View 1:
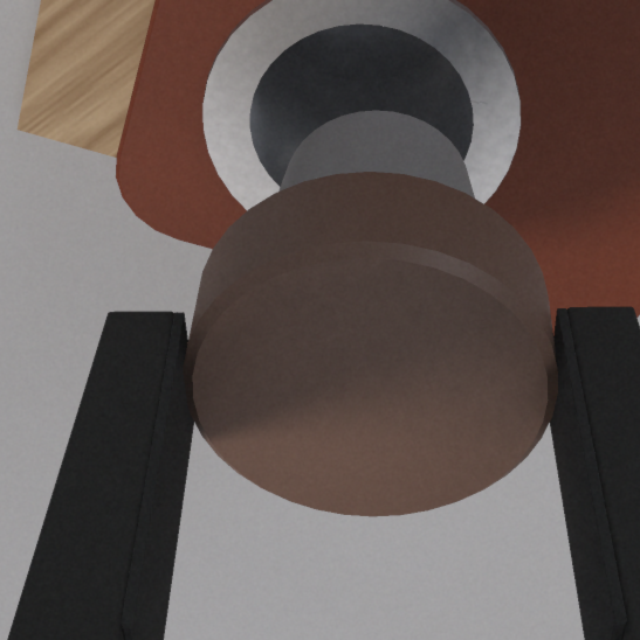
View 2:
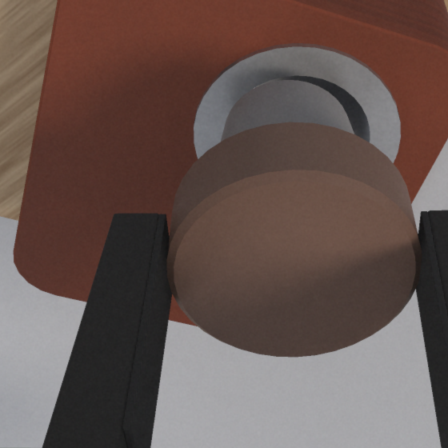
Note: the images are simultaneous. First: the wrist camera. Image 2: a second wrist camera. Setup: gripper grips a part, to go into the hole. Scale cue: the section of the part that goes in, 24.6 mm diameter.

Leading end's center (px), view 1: (377, 191)
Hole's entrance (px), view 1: (361, 126)
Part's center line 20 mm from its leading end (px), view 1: (373, 304)
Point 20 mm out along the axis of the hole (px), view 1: (359, 231)
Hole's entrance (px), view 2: (297, 139)
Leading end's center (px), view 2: (287, 134)
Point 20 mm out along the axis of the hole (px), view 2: (299, 213)
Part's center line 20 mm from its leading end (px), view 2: (291, 212)
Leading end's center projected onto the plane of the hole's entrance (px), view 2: (286, 115)
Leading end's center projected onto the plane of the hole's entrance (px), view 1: (377, 163)

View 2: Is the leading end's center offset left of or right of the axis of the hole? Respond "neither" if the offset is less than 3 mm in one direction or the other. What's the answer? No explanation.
neither

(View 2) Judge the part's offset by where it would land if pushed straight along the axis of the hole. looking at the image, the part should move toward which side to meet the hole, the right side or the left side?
the right side

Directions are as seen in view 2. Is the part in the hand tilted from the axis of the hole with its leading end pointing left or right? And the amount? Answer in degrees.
1° left

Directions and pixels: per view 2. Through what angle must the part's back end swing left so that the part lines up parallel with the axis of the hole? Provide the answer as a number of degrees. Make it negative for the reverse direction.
+1

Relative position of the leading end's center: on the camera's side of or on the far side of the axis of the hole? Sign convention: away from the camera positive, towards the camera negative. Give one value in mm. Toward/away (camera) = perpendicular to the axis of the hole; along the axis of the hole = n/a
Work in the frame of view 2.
-4.9

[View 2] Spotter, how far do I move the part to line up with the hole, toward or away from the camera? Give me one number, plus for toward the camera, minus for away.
-4.9 mm

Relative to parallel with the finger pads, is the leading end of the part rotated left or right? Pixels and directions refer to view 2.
Left

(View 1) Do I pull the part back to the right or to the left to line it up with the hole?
left

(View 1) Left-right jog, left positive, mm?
1.8 mm
